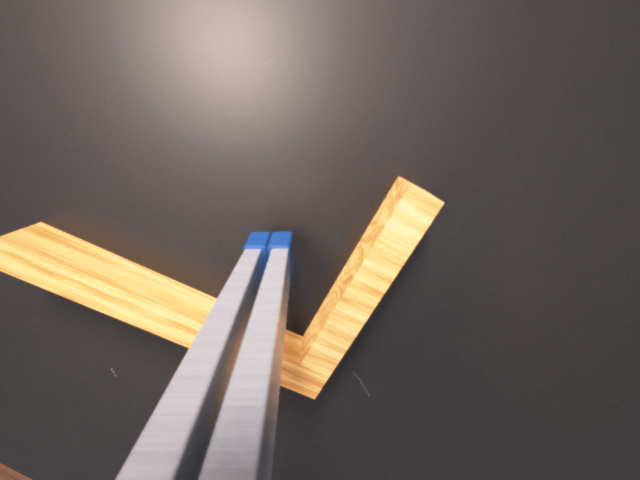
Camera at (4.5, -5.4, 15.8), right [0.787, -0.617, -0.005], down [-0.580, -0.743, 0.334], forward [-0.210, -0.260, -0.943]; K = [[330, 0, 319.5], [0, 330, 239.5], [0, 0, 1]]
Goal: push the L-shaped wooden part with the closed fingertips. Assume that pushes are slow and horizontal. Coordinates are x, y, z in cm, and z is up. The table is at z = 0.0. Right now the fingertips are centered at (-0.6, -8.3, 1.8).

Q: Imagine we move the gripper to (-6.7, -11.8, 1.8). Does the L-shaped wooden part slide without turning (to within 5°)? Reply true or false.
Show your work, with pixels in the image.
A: The push goes from (272, 249) to (228, 366).
In the image, it goes mostly down.
The center of mass is at (249, 300). Projected to the push's height, it's at (246, 307).
The push's line passes through the center of mass.
Pushing down, through the center of mass, slides it with almost no turn.
Answer: true
